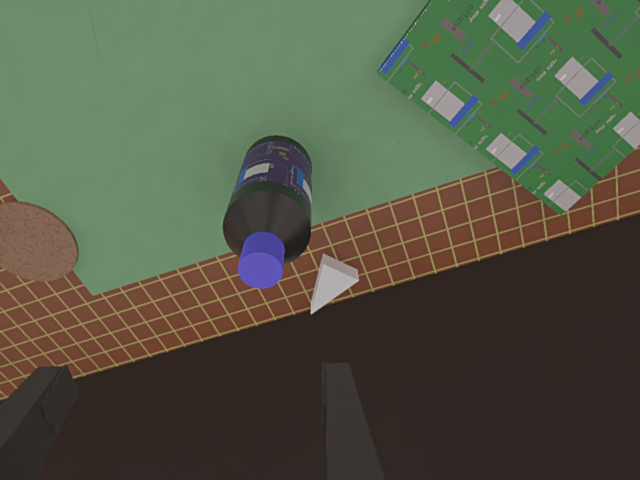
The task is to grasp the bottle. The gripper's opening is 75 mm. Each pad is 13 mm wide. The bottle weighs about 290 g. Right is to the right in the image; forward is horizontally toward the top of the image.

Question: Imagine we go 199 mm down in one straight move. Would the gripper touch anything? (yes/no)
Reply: no
